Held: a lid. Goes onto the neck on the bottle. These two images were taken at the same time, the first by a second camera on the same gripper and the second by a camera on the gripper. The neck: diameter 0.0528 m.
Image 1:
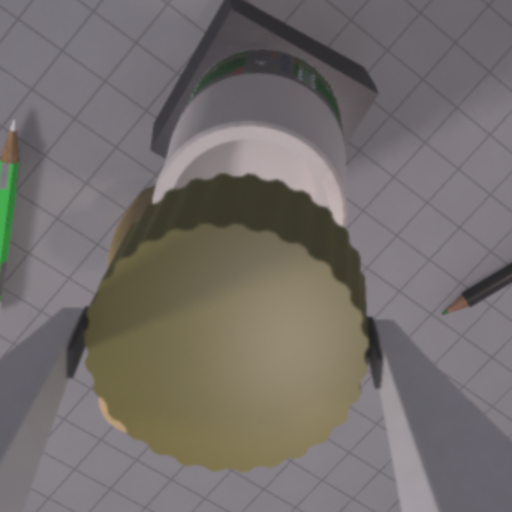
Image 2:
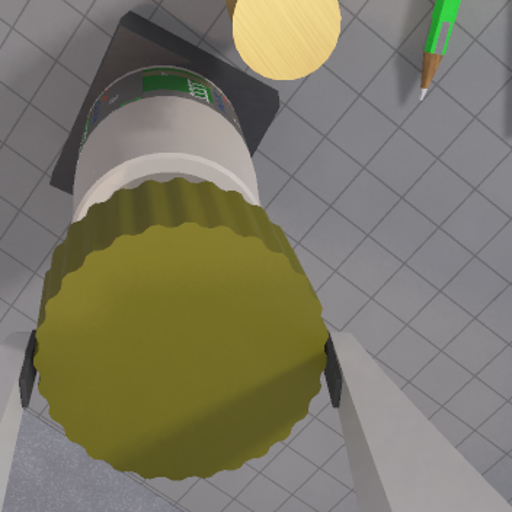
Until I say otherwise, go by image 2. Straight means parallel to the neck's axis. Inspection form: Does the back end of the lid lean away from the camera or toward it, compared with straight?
The back end leans 2.0° toward the camera.
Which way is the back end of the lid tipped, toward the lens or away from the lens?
Toward the lens
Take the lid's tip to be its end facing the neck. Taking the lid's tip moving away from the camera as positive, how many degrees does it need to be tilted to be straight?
-2.0°
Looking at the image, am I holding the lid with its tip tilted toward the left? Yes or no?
Yes
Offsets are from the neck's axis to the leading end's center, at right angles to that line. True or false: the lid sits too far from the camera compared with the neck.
False
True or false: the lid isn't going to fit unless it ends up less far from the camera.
False
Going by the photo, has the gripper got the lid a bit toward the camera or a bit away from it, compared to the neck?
A bit toward the camera, 3.6 mm.
